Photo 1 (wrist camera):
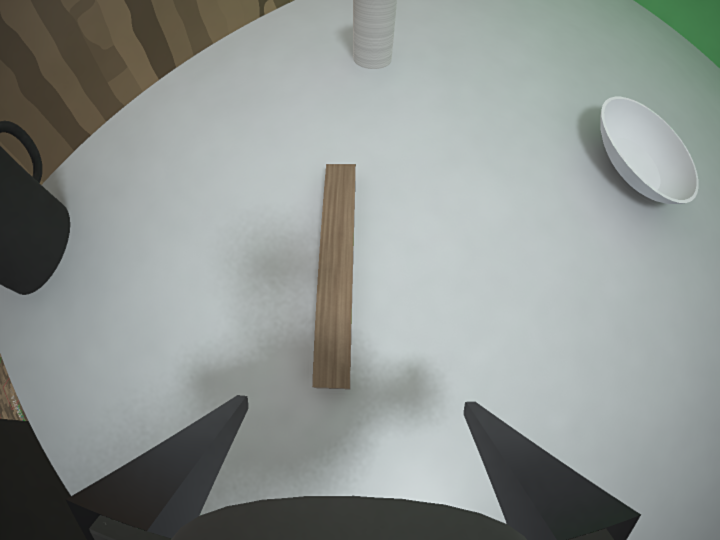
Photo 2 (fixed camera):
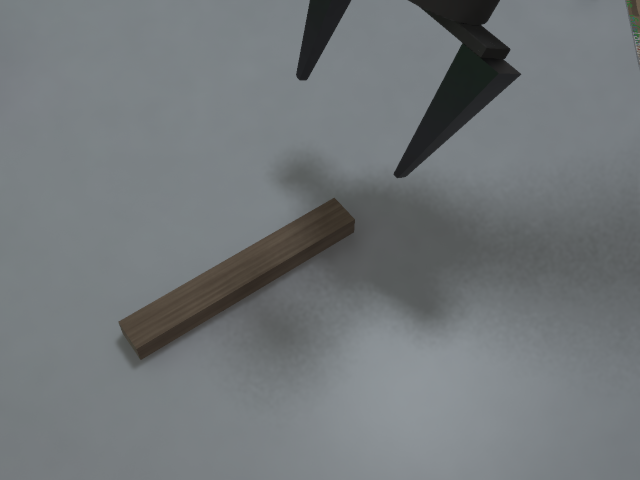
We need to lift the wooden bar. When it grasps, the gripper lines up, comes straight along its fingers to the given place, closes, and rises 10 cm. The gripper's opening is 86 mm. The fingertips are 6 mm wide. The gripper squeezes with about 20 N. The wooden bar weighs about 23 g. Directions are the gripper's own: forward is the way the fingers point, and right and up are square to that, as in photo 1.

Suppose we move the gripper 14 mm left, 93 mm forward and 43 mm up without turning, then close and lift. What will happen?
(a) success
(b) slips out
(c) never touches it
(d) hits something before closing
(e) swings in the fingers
a
